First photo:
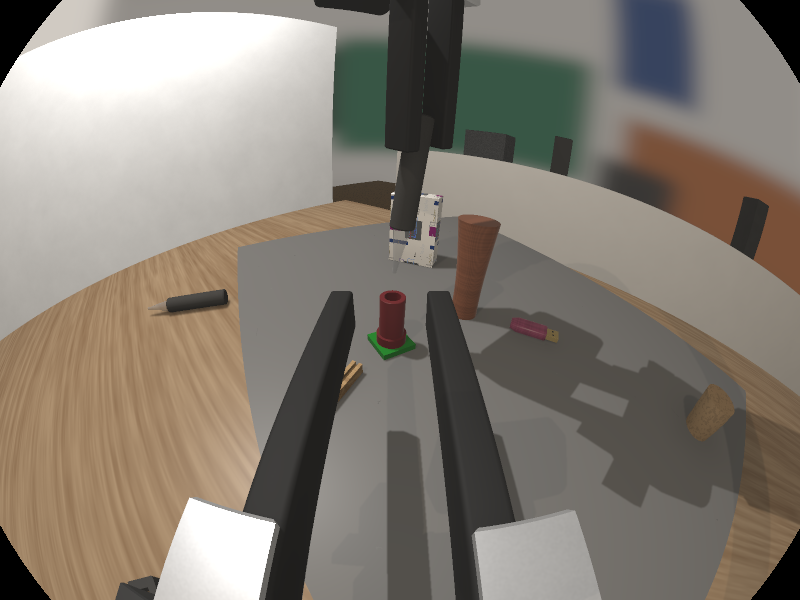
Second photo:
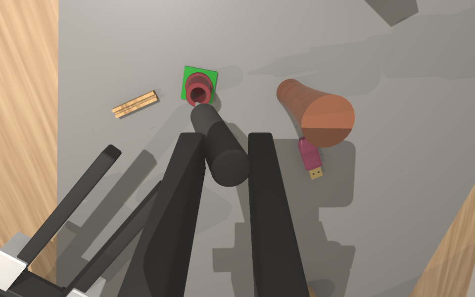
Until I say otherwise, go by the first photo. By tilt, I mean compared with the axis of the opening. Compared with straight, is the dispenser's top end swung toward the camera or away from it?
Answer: The top end is swung away from the camera.
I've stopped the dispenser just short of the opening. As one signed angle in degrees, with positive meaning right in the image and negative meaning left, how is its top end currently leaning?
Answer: 6.4°
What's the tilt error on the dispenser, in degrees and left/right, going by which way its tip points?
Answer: 6.4° left
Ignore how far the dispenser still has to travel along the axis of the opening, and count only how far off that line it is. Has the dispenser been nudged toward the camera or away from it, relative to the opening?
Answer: Toward it
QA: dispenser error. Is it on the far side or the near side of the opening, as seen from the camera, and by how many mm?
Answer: Near side, 1.5 mm
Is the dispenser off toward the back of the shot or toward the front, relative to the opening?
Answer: Toward the front
